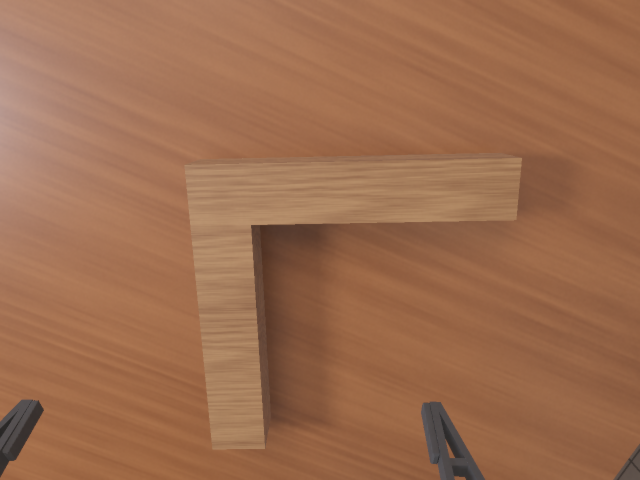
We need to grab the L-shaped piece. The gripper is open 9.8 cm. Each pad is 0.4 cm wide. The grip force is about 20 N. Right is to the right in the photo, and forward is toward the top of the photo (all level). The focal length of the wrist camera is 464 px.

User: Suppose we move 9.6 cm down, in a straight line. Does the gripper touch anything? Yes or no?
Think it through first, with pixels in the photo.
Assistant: Path of the gripper's tip: (230, 405) to (272, 278)
Height above the table: 12.0 cm to 2.4 cm
Nothing is in the way.
Answer: No

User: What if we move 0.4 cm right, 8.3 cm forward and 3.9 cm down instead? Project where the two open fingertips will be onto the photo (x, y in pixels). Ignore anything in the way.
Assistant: (92, 75) and (426, 74)

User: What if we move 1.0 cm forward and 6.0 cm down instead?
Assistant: (131, 285) and (391, 286)

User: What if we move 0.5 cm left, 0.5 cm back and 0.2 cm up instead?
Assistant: (20, 425) and (400, 428)

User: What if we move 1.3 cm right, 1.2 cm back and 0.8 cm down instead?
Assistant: (111, 423) and (460, 426)
